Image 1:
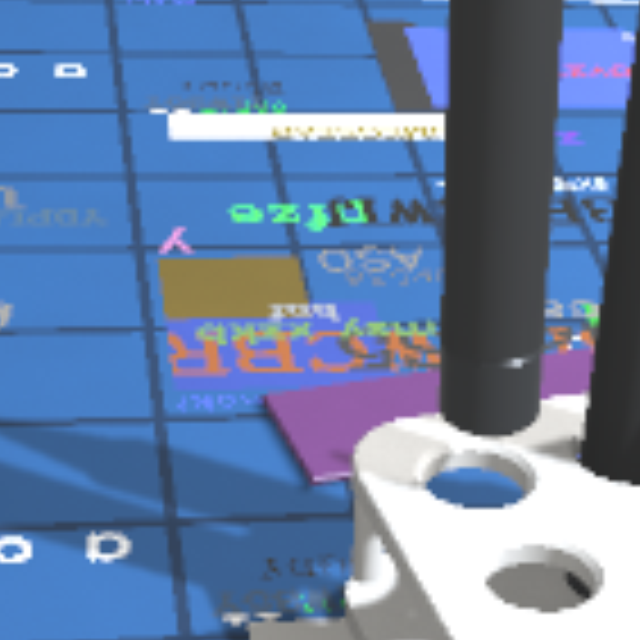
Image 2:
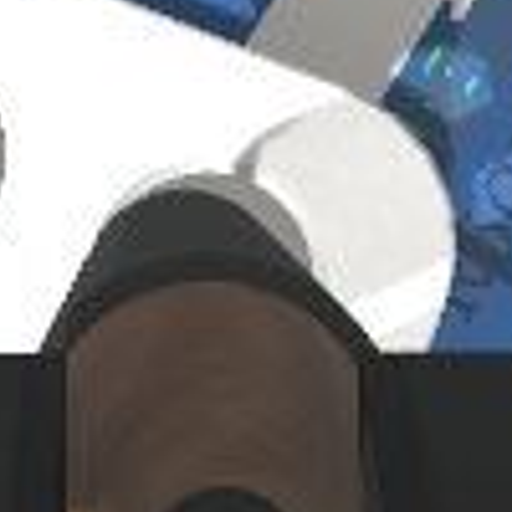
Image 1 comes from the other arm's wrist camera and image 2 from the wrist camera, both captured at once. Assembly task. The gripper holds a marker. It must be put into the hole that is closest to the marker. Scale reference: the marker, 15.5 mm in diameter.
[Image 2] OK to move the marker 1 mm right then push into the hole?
No. Tilt the marker's back end 4° left, pivoting on its leading end. Then make that move, and slide it straight in.
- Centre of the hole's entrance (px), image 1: (476, 474)
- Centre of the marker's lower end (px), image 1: (489, 414)
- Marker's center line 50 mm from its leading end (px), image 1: (502, 98)
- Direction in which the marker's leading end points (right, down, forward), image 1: [-0.05, 0.78, 0.62]
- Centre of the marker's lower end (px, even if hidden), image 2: (183, 290)
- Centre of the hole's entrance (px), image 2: (207, 279)
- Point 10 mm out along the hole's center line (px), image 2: (202, 287)
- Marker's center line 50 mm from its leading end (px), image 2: (192, 347)
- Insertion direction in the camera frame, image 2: [0.07, 0.08, 0.99]
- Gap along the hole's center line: 12 mm
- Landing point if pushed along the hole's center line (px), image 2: (191, 281)
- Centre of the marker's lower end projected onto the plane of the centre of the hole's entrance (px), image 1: (482, 477)
